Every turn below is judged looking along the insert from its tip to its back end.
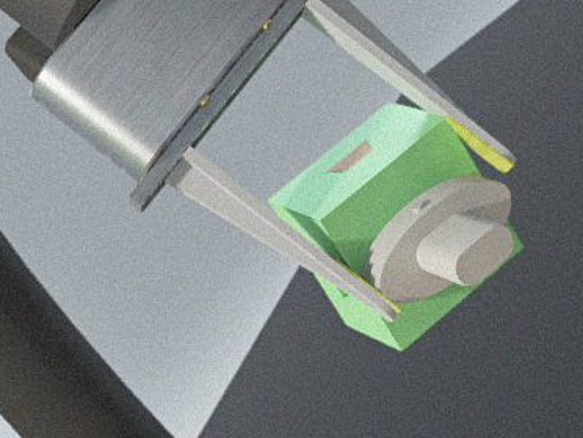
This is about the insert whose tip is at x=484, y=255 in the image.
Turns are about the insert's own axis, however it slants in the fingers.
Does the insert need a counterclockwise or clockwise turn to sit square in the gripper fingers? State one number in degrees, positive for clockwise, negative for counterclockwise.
-14
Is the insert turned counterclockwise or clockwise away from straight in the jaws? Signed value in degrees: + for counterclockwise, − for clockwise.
-14
